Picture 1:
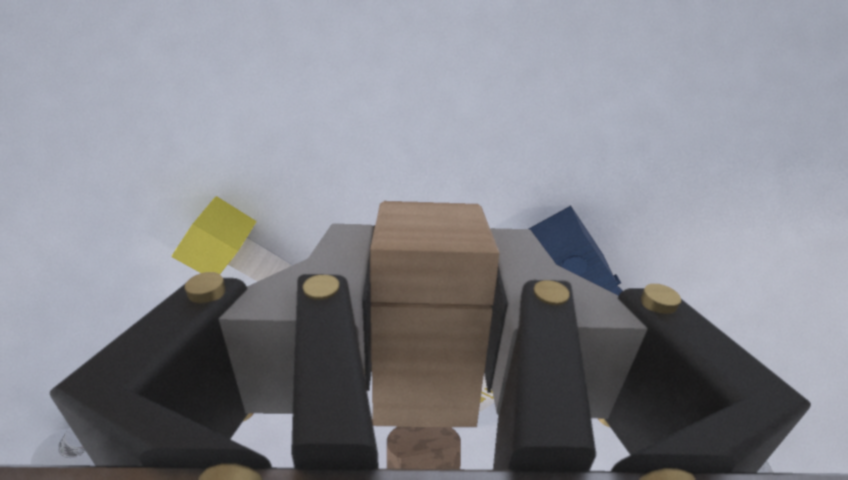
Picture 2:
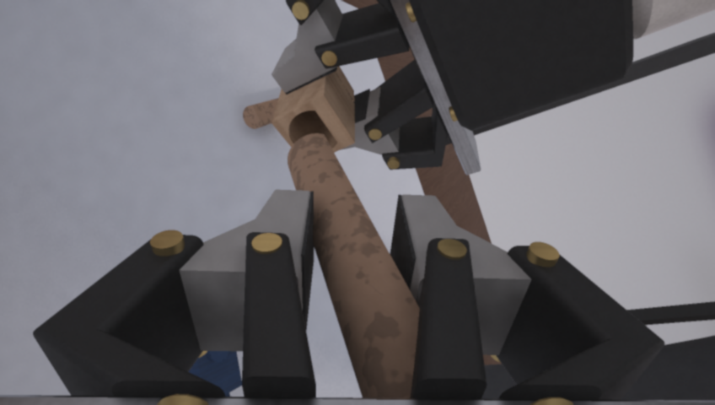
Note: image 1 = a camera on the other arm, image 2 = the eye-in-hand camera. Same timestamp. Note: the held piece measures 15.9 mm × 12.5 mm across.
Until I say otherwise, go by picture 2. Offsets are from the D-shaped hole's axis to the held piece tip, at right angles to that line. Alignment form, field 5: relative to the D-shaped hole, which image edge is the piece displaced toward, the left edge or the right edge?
Right edge
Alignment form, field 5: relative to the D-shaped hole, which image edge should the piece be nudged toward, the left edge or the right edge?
Left edge
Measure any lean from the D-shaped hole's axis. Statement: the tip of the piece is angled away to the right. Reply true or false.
false
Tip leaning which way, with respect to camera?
Away from the camera.
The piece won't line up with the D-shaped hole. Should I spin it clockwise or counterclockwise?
Spin it 18° counterclockwise.
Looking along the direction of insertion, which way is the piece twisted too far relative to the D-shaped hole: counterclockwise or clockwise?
clockwise
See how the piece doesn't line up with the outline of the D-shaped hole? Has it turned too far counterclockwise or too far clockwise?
clockwise
